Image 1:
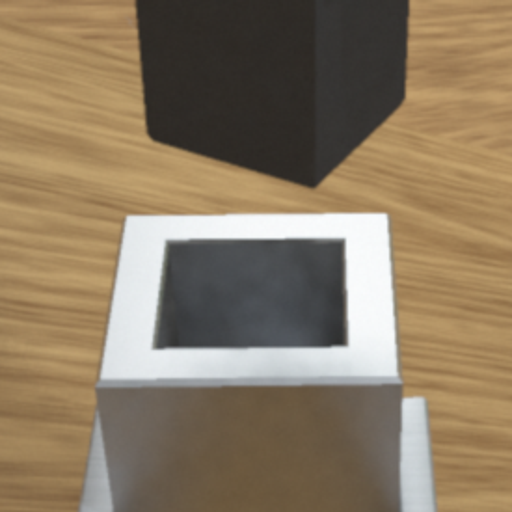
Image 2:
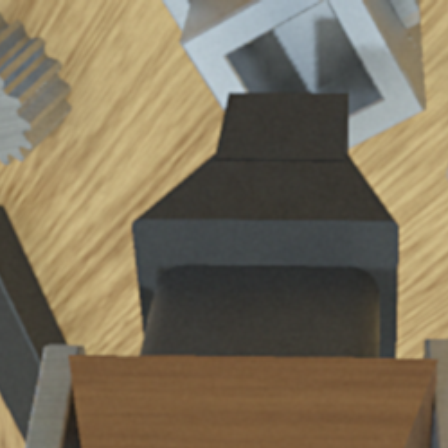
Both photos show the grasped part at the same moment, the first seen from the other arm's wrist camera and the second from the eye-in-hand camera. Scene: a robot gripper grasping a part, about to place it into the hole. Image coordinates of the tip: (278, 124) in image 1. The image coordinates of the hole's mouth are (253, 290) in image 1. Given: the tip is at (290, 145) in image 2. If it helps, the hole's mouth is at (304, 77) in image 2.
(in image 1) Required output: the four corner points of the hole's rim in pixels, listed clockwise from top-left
(168, 240), (342, 239), (345, 345), (155, 347)
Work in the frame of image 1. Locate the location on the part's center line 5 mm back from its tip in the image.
(277, 57)
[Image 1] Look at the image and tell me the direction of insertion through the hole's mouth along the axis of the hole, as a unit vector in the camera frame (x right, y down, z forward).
[0.00, 0.73, 0.69]
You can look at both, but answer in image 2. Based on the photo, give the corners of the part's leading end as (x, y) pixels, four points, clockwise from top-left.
(232, 92), (345, 93), (346, 196), (237, 195)
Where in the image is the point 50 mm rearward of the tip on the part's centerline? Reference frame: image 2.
(256, 408)
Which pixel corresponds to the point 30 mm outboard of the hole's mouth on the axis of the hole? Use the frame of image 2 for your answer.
(293, 196)
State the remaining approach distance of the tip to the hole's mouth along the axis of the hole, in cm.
1.26 cm
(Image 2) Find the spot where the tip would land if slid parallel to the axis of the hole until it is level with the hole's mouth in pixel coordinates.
(295, 99)
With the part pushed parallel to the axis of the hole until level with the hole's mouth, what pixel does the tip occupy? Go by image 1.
(284, 276)
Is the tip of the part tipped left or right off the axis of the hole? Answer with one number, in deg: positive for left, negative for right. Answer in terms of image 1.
1
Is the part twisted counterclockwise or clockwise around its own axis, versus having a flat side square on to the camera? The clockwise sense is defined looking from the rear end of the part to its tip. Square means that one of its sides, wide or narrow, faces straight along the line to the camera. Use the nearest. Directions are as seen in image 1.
Clockwise
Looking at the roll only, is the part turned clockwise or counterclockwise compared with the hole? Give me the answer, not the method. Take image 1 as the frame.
Clockwise
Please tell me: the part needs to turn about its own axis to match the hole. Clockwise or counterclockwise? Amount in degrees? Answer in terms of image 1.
Counterclockwise, 29°
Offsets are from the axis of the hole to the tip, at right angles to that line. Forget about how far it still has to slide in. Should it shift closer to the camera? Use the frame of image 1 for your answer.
Yes
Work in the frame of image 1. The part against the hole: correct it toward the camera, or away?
toward the camera
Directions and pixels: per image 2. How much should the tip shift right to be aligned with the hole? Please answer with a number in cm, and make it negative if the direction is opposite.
0.08
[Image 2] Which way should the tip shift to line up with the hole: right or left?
Right
